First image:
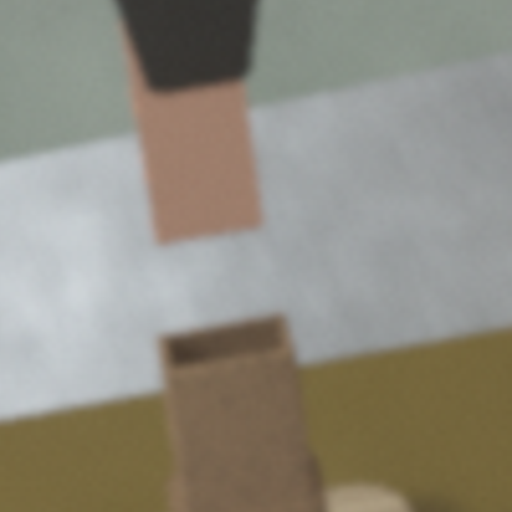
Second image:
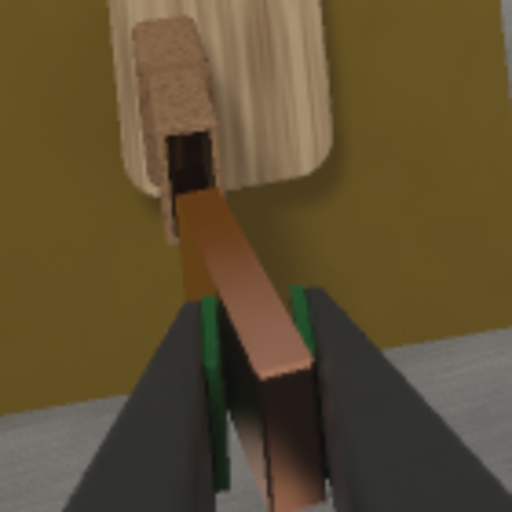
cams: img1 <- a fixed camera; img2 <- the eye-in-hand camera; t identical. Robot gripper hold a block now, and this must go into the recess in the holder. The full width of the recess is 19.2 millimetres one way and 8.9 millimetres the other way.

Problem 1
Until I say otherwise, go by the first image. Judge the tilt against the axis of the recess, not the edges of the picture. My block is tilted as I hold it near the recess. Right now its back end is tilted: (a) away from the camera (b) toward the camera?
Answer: a
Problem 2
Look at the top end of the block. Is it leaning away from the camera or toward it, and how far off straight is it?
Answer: Away from the camera, 6 degrees
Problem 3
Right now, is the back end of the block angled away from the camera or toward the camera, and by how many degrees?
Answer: Away from the camera, 6 degrees
